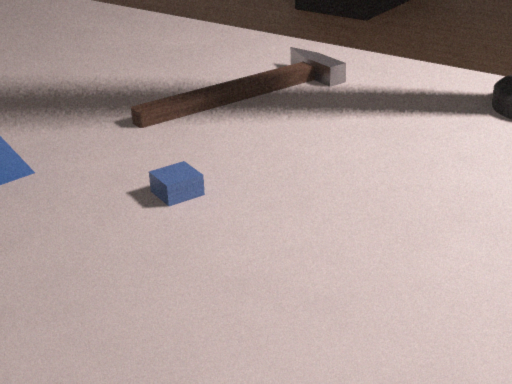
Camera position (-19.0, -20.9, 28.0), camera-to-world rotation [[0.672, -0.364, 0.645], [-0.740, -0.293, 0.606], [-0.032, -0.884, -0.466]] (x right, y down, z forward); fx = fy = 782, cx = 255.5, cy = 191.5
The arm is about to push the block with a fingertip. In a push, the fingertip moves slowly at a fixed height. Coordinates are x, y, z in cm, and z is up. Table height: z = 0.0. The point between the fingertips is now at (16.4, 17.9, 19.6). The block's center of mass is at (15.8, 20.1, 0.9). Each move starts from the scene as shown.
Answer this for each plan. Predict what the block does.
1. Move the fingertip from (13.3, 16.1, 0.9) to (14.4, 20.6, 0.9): It slides, and turns clockwise by about 40° (seen from above).
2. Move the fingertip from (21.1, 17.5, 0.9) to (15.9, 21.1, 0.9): It slides, and turns counterclockwise by about 40° (seen from above).
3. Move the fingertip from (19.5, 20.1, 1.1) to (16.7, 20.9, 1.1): It slides, and turns counterclockwise by about 30° (seen from above).
